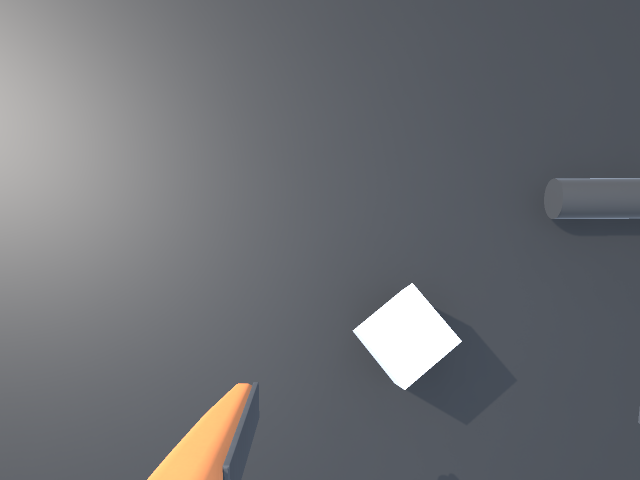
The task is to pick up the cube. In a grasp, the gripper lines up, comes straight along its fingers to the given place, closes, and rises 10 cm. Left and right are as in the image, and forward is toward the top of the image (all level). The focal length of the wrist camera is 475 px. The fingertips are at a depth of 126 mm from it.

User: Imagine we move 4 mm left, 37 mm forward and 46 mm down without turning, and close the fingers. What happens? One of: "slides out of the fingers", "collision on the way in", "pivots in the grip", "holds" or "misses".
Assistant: slides out of the fingers

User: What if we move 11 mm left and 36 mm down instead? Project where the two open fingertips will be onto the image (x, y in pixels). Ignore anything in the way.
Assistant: (241, 386) and (536, 389)

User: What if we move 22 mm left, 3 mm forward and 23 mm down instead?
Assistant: (200, 381) and (519, 385)
